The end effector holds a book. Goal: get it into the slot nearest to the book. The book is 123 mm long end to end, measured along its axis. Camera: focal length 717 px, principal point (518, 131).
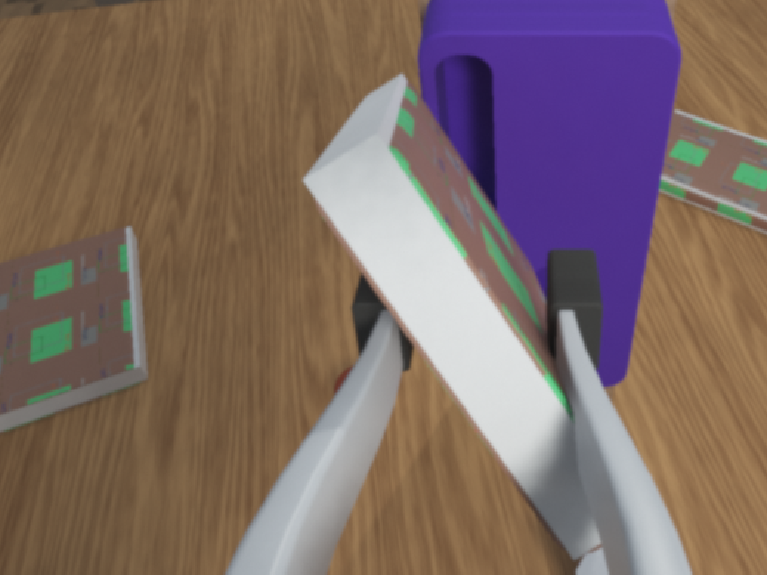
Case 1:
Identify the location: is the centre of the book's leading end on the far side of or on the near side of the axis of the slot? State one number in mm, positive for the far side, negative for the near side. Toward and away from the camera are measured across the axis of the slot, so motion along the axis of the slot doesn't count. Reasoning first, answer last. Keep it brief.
Leading end at (455, 191), slot at (468, 157)
Gap along the axis ≈ 19.8 mm
Pushed straight in, it lands at (458, 153)
Its miss has a component of 3.7 px to the near side
Scale that way ≈ 2.07 px/mm
Offset = 3.7 / 2.07 = 1.8 mm
Final answer: -1.8
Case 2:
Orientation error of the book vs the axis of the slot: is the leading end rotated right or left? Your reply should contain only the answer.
left
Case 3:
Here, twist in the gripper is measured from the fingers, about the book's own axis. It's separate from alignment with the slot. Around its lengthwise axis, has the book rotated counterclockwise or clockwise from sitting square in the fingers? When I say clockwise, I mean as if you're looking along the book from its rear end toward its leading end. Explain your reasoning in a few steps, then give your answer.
Across its leading end, its midline runs from (435, 204) to (475, 179)
Square in the fingers, that would run from (431, 192) to (478, 191)
So it's rolled about 32° counterclockwise
Final answer: counterclockwise
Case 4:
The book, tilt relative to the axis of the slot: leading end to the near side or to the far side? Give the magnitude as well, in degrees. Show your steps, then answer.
If it were straight, the book would be seen about 45° from end-on
It's seen about 14° from end-on
Its rear end leans 45 - 14 = 31° to the near side, so its leading end points to the far side
Final answer: far side, 31°
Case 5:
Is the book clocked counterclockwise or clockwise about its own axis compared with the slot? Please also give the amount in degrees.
counterclockwise, 30°
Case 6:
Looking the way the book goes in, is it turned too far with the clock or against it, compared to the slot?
Against it
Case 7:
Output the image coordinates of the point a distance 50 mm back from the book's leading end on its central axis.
(462, 235)
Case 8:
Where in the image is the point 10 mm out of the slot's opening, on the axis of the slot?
(467, 176)
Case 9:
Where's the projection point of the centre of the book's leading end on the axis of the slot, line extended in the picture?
(465, 196)
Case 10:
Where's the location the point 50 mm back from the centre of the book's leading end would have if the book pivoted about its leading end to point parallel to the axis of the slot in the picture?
(443, 315)
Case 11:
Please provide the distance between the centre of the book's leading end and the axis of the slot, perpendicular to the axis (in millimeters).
4.1 mm
